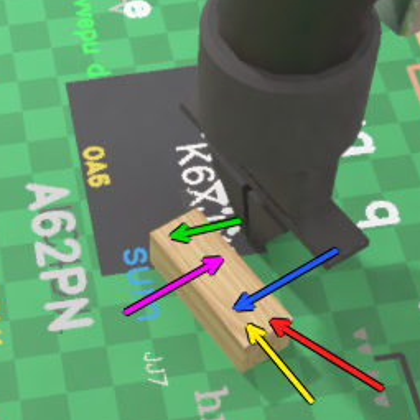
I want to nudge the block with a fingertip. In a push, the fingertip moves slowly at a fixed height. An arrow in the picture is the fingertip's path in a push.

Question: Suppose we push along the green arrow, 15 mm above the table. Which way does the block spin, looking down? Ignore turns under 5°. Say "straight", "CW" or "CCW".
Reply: CCW
